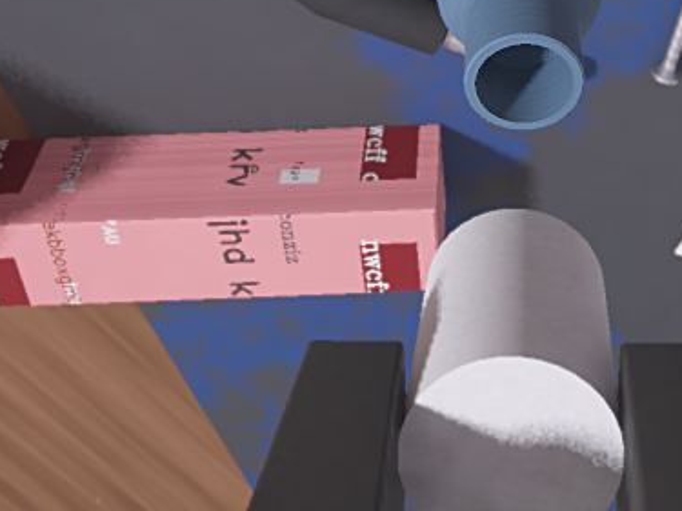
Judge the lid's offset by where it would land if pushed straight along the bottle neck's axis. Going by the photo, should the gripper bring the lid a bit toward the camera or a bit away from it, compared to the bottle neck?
A bit toward the camera, 4.8 mm.
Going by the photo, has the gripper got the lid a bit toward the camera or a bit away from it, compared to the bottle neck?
A bit away from the camera, 4.8 mm.
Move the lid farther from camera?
No
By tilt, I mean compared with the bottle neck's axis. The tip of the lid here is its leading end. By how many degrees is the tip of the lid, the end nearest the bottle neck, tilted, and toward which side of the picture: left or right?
2° to the right
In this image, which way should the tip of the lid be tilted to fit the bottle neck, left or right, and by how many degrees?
Left, 2 degrees
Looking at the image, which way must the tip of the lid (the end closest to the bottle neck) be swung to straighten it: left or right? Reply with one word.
left
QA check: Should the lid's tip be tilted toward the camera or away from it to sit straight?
The tip should be tilted 19° toward the camera.
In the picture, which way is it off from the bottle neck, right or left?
left
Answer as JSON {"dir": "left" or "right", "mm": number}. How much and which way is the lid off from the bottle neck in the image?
{"dir": "left", "mm": 2.1}
